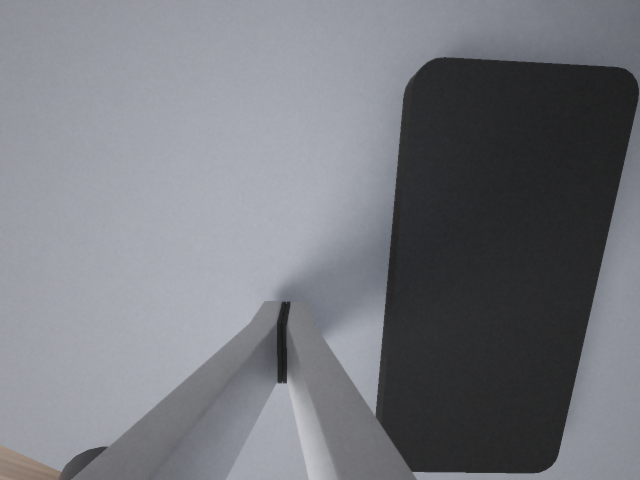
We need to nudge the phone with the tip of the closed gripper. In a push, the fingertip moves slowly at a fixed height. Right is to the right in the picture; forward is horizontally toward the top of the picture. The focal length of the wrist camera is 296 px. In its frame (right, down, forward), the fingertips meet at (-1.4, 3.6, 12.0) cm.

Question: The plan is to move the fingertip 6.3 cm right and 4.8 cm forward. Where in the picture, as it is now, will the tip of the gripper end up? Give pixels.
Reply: (448, 210)

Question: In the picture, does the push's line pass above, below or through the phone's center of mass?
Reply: Above it

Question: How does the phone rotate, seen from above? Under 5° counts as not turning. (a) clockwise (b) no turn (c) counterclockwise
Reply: a
